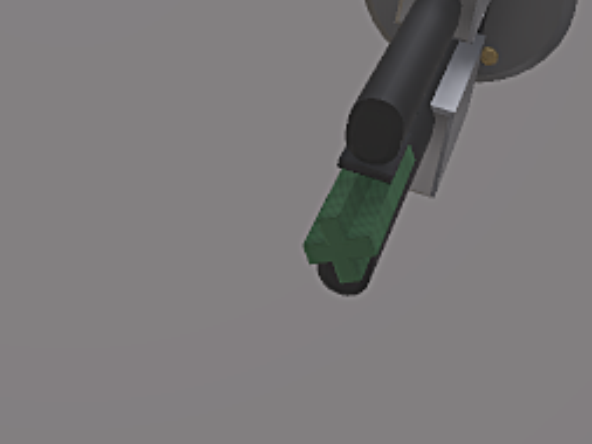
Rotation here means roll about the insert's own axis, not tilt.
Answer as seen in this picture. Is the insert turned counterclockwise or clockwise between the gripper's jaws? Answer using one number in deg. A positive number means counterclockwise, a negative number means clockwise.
30
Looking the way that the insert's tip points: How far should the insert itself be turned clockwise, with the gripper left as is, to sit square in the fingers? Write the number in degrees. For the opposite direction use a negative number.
-30
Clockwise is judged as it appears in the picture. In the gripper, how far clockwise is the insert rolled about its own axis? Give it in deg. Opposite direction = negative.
-30
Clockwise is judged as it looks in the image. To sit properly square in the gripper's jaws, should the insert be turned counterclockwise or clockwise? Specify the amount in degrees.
Clockwise, 30°
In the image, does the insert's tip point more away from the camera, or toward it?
Toward
